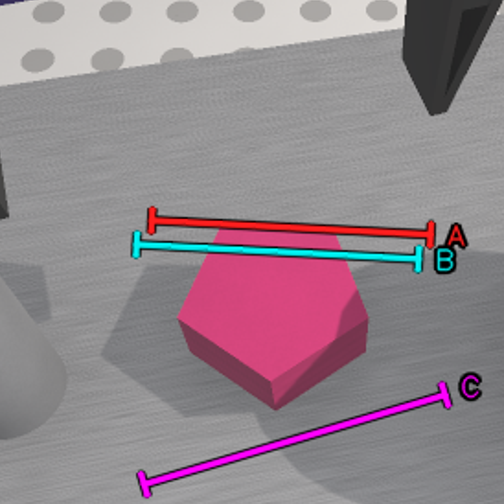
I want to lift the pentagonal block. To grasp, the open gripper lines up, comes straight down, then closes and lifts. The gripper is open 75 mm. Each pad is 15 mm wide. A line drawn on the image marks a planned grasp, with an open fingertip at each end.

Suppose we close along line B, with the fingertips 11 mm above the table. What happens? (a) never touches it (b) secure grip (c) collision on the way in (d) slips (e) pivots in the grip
b
